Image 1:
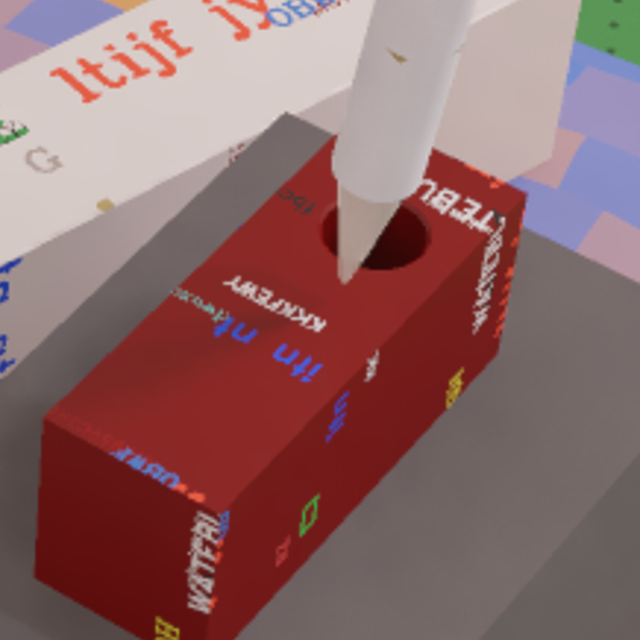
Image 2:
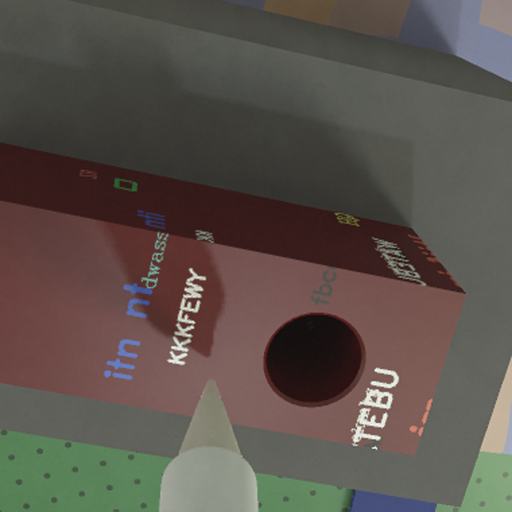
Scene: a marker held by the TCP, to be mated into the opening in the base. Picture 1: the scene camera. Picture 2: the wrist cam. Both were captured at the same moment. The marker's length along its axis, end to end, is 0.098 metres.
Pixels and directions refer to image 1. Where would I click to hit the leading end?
[344, 280]

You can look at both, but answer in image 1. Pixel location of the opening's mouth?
[374, 230]

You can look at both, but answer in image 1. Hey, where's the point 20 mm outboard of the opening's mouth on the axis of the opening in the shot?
[390, 125]

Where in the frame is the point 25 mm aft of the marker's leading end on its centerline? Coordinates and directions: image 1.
[378, 161]

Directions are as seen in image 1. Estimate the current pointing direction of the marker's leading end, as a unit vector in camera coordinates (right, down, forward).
[-0.08, 0.60, 0.80]

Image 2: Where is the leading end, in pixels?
[211, 382]

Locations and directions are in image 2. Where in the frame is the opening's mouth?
[314, 360]

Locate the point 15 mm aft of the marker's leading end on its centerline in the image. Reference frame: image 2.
[209, 443]

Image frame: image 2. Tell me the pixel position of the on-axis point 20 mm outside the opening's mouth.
[338, 424]

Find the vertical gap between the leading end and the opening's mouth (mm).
5.0 mm

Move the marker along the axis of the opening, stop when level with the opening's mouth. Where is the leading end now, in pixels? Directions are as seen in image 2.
[209, 367]

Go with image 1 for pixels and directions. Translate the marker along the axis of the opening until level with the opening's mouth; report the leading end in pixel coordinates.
[340, 305]

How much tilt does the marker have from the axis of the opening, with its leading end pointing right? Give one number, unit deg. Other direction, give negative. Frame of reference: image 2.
5.7

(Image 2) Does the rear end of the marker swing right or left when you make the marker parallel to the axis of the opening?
right

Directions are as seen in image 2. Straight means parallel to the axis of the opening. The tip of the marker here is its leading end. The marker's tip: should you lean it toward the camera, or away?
away

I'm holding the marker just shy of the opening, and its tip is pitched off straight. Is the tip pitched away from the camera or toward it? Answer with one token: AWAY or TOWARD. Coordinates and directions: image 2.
TOWARD
